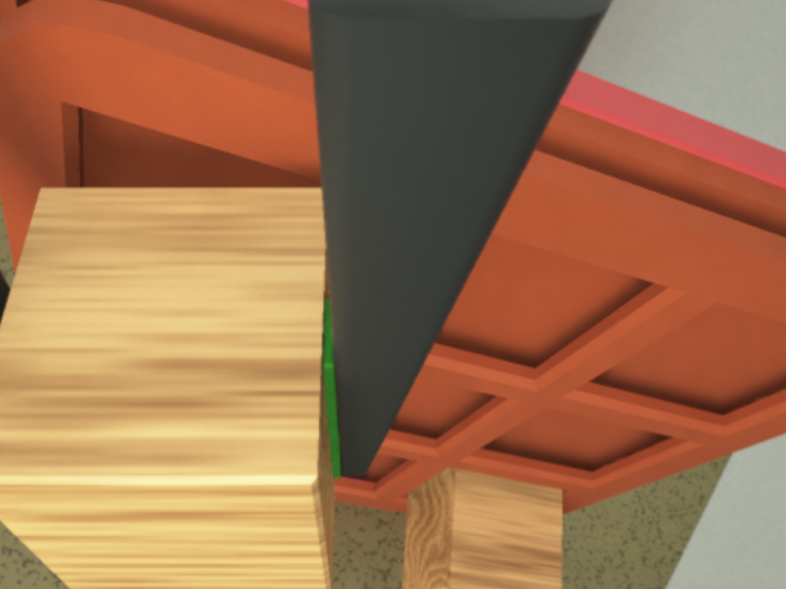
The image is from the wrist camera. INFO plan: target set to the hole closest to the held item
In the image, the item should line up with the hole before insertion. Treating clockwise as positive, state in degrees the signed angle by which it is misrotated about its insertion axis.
-20°
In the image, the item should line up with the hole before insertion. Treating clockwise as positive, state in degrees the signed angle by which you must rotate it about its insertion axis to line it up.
+20°
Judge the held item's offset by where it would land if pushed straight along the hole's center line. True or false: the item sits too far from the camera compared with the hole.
False
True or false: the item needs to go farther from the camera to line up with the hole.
True
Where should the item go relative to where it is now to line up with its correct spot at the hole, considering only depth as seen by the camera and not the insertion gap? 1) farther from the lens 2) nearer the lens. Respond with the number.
1
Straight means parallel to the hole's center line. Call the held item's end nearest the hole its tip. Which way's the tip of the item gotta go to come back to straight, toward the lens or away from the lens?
Toward
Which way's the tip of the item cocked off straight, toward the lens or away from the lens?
Away
